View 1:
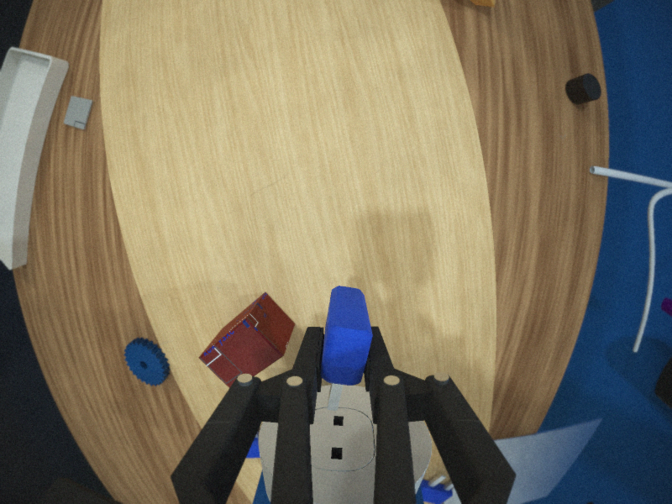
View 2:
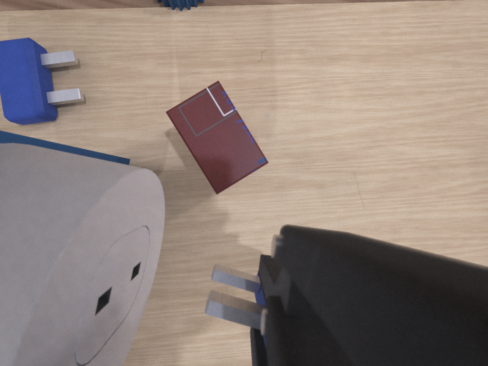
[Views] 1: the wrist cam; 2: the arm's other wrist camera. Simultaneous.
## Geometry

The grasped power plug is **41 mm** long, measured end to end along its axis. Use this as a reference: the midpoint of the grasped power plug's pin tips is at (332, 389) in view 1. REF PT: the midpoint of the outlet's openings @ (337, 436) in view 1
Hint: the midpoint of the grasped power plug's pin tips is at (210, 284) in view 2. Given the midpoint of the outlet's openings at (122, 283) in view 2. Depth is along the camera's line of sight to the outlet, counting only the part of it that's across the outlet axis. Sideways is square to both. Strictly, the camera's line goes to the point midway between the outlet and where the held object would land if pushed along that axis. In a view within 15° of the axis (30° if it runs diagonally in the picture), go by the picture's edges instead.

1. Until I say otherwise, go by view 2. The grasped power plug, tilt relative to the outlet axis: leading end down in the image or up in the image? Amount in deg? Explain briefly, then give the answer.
Leading end at (210, 284)
10 mm back along its center line: (238, 292)
If it were straight, that would be at (239, 289)
The difference has a component of 2.9 px down in the image
At about 3.25 px/mm, that's 2.9 / 3.25 = 0.9 mm
Its rear end leans asin(0.9 / 10) = 5° that way, so its leading end points up in the image
So: Up, 5°
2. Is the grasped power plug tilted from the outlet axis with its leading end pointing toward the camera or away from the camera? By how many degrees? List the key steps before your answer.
If it were straight, the grasped power plug would be seen about 90° from end-on
It's seen about 93° from end-on
Its rear end leans 93 - 90 = 3° away from the camera, so its leading end points toward the camera
So: Toward, 3°
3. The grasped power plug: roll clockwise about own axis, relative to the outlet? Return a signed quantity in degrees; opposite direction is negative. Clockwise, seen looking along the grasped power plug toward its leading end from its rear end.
-1
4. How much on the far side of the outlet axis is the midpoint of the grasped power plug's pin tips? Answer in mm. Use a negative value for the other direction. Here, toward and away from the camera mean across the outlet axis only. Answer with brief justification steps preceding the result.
View 2: leading end at (210, 284), outlet at (122, 283)
View 1: leading end at (332, 389), outlet at (337, 436)
Let g be the gap along the axis, d the offset away from view 2's camera, and s the offset downward in view 2
s ≈ -4.6 mm
In view 2 it looks 26.4 mm out along the axis: 0.95 g + 0.3 d + 0.01 s = 26.4
In view 1 it looks 20.3 mm out along the axis: 0.67 g + 0.68 d - 0.29 s = 20.3
Solving: g = 27.6 mm, d = 0.7 mm
So: 0.7
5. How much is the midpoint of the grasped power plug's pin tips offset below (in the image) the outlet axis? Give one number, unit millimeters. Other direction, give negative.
-4.6
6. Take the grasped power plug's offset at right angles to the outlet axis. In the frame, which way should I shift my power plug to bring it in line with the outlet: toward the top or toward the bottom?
bottom
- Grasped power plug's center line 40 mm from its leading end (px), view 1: (349, 306)
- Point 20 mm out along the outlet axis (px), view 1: (340, 406)
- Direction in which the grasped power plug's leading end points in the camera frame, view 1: [-0.16, 0.96, 0.21]
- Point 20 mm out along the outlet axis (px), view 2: (184, 295)
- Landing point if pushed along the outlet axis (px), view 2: (128, 268)
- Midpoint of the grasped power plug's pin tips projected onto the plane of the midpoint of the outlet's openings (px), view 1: (329, 431)
